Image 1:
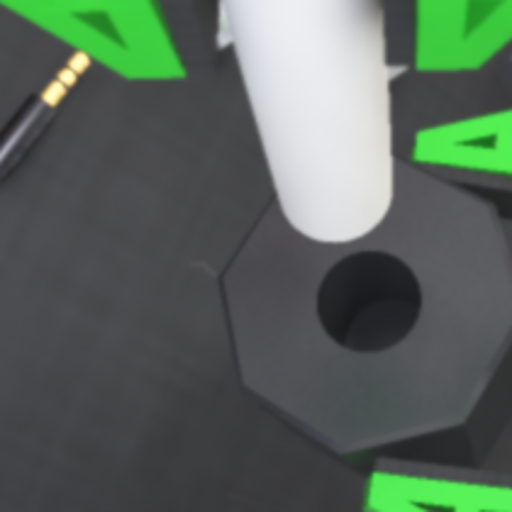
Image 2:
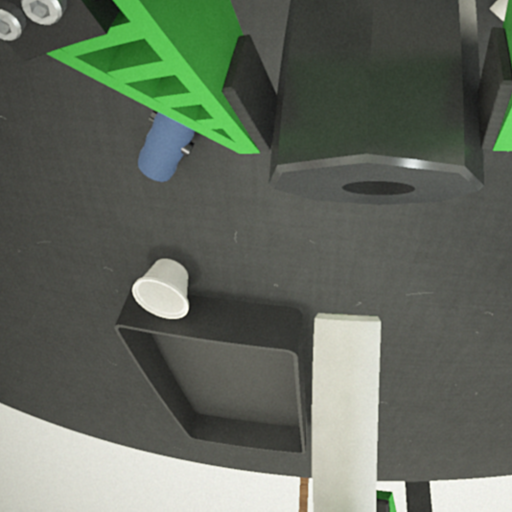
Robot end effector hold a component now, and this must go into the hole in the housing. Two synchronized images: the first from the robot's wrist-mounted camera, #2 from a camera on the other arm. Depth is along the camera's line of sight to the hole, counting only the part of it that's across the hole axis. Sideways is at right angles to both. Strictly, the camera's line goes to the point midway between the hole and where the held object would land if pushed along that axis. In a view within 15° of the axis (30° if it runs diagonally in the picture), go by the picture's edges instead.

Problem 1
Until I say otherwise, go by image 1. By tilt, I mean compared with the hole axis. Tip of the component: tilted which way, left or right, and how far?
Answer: 6° to the left

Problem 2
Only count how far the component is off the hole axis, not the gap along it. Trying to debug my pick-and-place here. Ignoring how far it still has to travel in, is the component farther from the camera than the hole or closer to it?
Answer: Farther

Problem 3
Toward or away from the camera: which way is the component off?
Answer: Away from the camera
